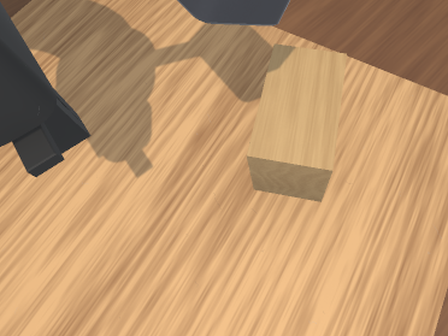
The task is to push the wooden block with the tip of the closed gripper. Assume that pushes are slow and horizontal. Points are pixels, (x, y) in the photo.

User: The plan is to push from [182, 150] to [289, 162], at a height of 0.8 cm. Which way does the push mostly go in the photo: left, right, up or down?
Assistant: right

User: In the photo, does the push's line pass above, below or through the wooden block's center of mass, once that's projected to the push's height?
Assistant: Below it

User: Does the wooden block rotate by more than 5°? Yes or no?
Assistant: Yes
